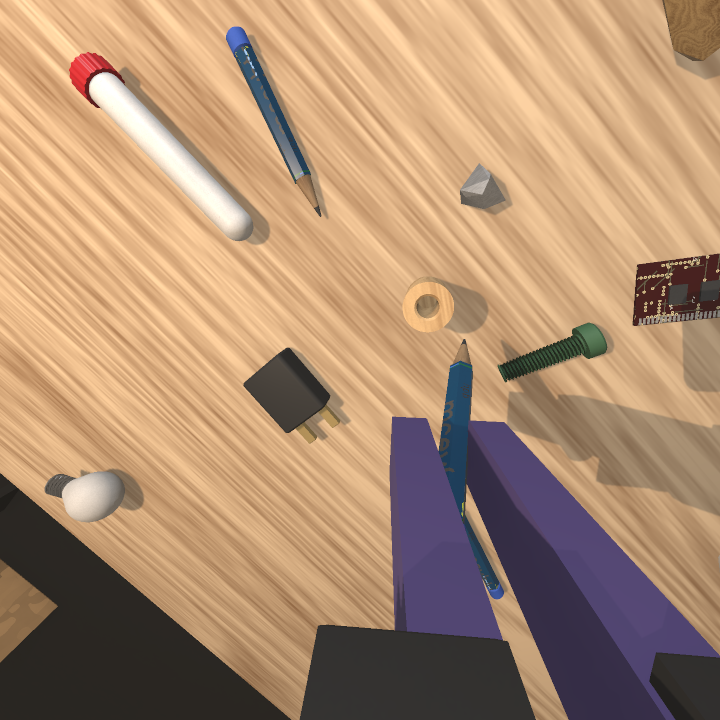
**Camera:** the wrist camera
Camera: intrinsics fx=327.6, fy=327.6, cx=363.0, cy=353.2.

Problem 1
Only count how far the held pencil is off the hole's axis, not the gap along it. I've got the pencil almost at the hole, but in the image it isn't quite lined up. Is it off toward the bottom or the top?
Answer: bottom
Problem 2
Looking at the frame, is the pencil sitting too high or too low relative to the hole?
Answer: Too low
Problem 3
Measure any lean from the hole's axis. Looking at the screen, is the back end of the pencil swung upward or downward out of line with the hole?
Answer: downward
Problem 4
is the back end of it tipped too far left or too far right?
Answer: left
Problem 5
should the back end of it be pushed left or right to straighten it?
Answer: right
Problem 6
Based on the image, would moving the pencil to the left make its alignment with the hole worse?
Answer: No
